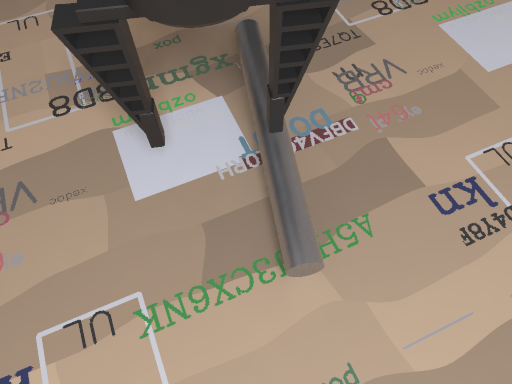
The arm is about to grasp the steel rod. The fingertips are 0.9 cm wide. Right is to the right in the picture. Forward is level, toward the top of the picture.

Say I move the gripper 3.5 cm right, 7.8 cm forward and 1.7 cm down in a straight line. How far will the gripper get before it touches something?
All the way
